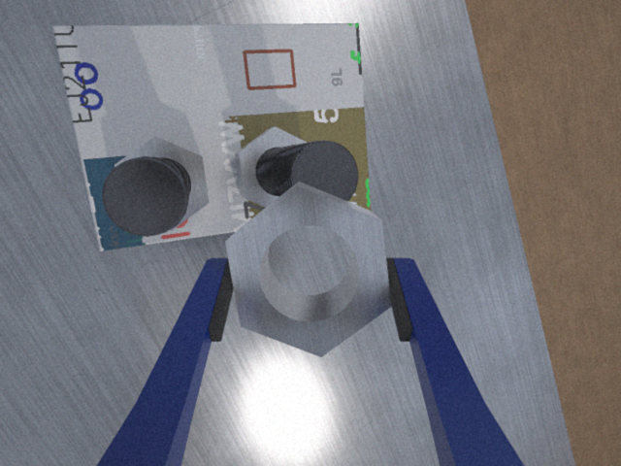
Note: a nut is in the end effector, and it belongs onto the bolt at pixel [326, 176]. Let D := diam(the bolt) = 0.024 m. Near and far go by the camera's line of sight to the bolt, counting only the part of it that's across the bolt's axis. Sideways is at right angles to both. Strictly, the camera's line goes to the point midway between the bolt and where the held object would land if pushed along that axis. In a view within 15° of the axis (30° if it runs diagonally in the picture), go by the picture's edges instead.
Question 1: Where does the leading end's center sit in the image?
[309, 255]

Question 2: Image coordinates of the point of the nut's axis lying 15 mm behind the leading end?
[309, 269]

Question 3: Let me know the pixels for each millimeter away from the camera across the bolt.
2.9

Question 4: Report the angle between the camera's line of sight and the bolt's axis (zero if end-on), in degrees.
19

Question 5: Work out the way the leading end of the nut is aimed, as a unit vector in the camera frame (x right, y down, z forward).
[0.00, -0.17, 0.98]

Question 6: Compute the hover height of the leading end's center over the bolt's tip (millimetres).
13.2

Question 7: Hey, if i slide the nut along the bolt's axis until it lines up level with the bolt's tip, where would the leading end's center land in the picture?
[298, 246]

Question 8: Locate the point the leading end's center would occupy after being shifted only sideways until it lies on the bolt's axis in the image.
[340, 178]

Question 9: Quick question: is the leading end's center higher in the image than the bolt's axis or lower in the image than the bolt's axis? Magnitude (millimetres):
24.8 mm lower

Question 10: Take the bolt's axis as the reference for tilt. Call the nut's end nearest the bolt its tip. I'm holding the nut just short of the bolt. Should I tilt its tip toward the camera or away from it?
Toward the camera.

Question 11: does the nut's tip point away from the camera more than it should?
yes

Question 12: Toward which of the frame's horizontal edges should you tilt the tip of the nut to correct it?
Toward the bottom edge

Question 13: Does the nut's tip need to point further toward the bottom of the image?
Yes
